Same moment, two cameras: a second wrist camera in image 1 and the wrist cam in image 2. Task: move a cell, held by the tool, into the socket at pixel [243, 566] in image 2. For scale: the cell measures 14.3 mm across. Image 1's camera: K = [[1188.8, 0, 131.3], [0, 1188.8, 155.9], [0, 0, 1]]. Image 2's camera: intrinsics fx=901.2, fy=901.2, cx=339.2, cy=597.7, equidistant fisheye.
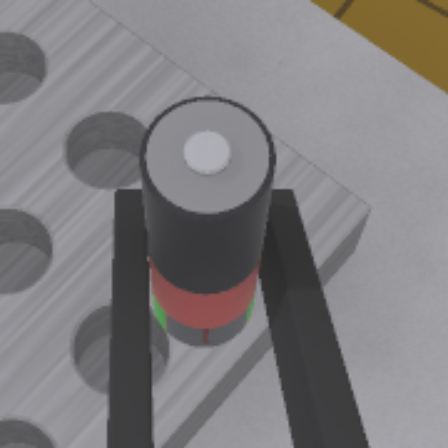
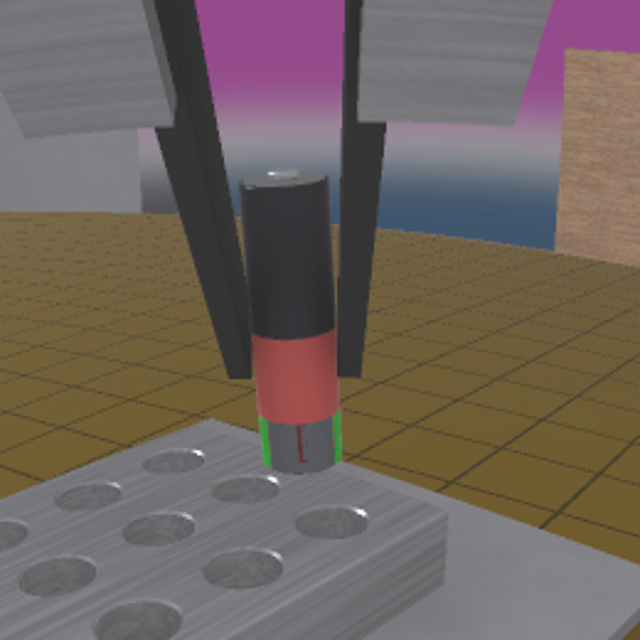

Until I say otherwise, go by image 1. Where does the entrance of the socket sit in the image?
(121, 346)

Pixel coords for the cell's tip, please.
(203, 299)

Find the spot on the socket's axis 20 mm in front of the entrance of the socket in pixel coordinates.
(120, 299)

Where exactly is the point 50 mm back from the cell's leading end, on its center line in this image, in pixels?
(207, 155)

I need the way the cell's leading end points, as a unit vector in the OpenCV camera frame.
[0.05, 0.41, 0.91]

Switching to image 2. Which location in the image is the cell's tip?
(302, 457)

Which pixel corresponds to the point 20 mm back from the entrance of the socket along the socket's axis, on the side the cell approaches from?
(237, 471)

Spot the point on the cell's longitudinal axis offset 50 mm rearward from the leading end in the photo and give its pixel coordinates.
(283, 178)

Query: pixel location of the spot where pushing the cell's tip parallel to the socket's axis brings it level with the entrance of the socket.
(304, 569)

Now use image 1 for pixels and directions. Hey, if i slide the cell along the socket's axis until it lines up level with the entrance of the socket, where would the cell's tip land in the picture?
(195, 353)

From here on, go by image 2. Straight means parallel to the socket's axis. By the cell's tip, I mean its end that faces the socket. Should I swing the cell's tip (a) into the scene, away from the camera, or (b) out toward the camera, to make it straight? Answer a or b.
b

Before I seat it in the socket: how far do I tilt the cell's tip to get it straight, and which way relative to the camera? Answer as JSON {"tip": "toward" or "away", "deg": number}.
{"tip": "toward", "deg": 4.4}

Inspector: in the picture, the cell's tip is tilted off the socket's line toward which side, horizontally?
Right

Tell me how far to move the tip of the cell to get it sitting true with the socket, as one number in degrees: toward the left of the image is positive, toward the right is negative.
2.9°

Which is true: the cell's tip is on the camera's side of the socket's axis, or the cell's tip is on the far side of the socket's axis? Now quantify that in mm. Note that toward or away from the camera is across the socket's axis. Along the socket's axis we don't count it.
Camera's side, 2 mm

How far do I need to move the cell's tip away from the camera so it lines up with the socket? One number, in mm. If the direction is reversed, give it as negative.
+2

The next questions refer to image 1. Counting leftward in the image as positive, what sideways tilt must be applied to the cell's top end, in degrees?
-2.3°

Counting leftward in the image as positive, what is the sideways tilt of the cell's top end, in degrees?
2.3°
